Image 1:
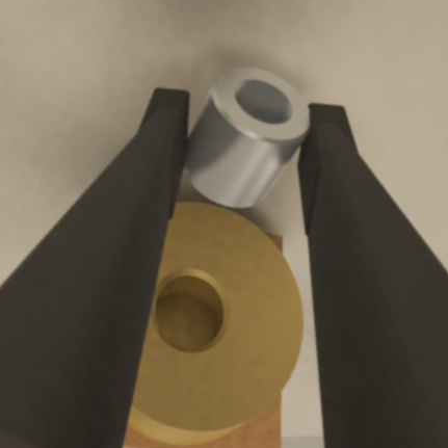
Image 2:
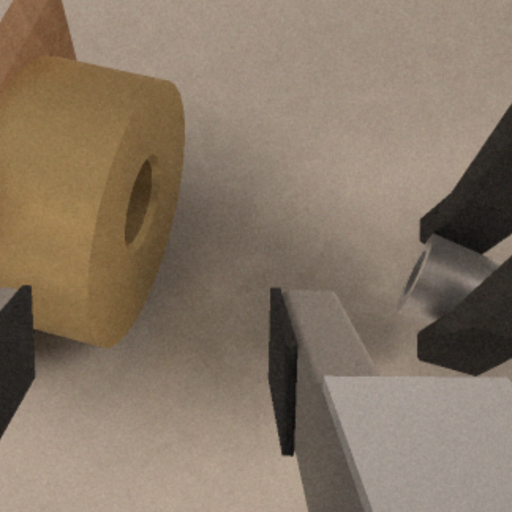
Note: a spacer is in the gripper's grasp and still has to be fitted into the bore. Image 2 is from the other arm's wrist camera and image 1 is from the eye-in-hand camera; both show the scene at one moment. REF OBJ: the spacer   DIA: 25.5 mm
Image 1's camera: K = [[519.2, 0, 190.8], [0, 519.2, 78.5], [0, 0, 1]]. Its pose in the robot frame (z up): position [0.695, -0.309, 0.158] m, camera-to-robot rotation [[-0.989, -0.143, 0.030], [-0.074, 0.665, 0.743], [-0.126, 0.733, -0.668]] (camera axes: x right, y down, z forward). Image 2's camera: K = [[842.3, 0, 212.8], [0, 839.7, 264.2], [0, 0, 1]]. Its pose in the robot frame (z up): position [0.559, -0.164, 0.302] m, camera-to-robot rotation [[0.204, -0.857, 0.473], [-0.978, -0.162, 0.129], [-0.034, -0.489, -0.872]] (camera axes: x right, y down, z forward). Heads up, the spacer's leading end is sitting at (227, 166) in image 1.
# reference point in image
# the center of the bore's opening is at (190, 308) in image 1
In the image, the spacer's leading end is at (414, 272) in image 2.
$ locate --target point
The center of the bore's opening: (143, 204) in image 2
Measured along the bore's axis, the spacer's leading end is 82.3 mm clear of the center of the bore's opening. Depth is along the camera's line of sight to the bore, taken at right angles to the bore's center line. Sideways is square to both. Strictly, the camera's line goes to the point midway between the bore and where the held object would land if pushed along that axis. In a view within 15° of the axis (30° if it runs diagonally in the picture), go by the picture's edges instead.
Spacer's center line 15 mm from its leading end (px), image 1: (247, 129)
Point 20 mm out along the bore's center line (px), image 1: (200, 290)
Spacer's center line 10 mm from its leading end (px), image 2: (446, 286)
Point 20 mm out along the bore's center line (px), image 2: (207, 219)
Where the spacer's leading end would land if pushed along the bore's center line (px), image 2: (152, 208)
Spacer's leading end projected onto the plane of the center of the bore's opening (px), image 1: (180, 278)

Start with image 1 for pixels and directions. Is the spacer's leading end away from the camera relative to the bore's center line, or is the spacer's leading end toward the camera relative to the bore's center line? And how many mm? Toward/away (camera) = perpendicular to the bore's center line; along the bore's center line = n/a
8.3 mm away

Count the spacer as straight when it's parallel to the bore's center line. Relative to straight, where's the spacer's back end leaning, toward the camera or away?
It's leaning away from the camera.

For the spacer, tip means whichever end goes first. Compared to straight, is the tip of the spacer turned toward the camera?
Yes

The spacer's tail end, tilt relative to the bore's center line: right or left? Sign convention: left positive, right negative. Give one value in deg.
-4

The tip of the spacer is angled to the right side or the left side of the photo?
It is angled to the left side.
